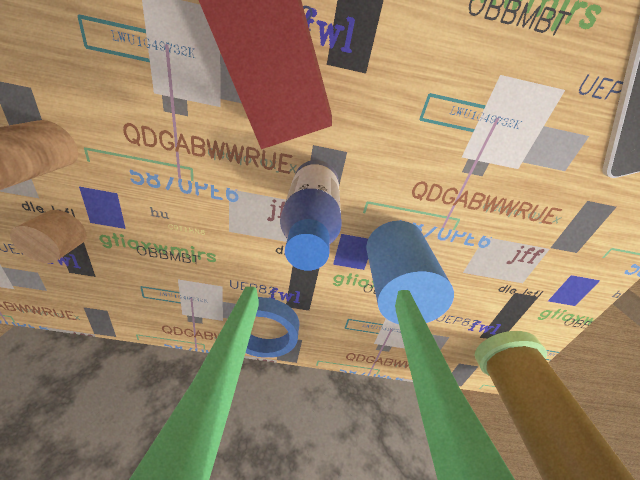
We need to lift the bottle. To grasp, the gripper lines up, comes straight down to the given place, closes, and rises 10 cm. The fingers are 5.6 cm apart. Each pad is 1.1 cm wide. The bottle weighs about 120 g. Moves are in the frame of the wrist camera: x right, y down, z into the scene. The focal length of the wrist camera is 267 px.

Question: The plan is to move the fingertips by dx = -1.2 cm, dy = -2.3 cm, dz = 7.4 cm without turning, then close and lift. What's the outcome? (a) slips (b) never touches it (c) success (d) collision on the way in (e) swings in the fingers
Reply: c

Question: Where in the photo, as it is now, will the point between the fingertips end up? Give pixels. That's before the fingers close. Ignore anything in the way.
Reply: (305, 239)

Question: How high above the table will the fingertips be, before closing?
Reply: 10.8 cm

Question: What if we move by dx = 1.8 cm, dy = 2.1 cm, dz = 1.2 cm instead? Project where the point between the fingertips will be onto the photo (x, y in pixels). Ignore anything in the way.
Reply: (366, 336)

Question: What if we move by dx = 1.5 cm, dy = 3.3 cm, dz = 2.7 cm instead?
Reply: (354, 349)

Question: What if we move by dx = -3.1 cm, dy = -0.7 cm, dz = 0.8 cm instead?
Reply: (255, 276)

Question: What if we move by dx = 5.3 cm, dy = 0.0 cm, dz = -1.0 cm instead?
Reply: (471, 302)

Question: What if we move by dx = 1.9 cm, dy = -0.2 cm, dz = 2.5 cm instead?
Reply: (362, 281)

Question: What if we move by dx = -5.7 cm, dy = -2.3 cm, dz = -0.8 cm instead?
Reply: (173, 238)

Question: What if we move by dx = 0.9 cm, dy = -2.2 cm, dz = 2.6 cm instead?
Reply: (344, 241)
